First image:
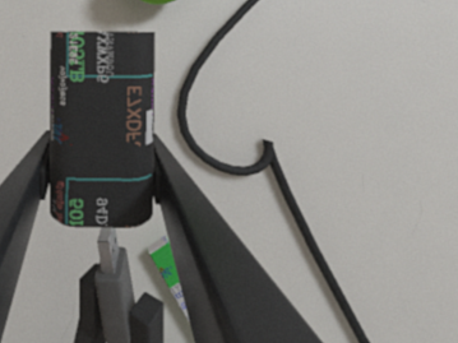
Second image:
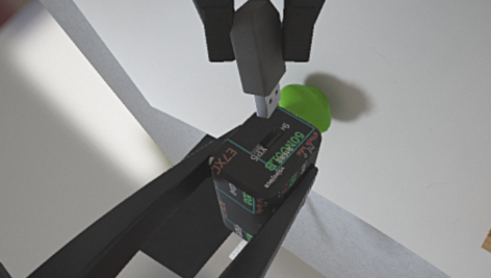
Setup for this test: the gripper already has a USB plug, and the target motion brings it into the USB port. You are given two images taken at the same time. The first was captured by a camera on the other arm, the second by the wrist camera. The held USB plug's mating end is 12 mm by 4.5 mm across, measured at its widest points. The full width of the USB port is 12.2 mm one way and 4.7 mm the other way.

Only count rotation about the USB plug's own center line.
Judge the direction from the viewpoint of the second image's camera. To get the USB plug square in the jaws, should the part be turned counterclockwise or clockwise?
Counterclockwise

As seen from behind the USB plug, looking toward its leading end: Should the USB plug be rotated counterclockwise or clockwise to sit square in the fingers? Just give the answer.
Counterclockwise
